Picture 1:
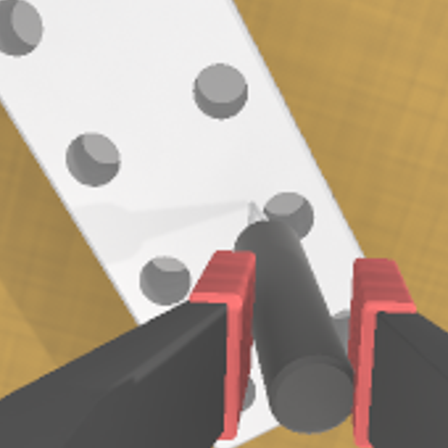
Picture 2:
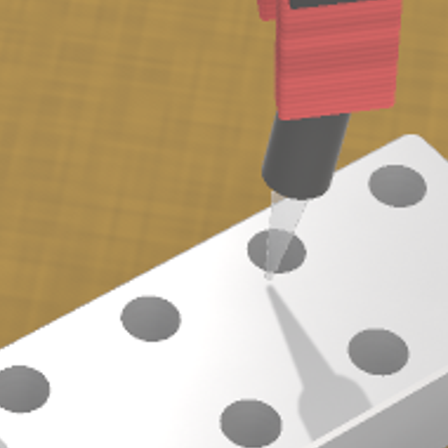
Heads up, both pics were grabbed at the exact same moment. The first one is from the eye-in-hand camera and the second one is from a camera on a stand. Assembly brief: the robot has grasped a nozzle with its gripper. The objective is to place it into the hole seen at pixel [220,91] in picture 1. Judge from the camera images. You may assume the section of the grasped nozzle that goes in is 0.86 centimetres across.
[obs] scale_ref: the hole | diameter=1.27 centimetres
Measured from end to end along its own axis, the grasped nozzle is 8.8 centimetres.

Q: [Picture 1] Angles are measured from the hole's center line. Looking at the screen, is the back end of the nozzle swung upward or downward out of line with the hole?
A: downward
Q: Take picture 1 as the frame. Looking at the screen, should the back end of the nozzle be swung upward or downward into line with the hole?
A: upward
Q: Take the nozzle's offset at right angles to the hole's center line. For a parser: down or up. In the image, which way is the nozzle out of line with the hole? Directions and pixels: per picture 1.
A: down
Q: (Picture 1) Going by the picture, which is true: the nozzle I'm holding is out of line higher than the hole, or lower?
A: lower
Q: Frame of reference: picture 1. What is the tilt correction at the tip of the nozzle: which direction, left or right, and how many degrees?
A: Right, 5°
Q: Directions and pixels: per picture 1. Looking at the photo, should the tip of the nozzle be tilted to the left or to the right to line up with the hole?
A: To the right.
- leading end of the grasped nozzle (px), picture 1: [252, 204]
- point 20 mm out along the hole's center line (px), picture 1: [219, 103]
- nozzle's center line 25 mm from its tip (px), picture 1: [265, 244]
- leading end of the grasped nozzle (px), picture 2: [268, 277]
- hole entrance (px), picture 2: [150, 318]
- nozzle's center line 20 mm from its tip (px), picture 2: [287, 207]
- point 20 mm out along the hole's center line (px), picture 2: [157, 255]
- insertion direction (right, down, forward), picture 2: [0.00, 0.61, 0.79]
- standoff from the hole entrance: 1.5 mm
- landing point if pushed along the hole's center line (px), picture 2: [267, 282]
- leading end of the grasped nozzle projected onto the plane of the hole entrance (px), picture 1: [252, 203]
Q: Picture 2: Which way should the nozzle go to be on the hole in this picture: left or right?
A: left
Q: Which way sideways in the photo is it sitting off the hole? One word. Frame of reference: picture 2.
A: right
